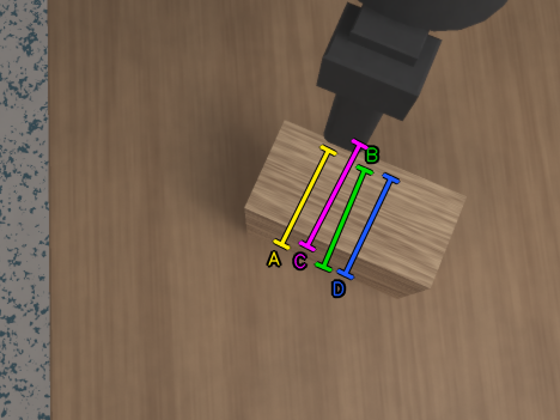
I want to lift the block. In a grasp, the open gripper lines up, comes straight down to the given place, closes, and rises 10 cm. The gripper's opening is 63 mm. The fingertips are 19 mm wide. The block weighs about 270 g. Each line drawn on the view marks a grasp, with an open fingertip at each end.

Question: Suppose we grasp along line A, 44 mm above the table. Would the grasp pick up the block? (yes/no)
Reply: yes
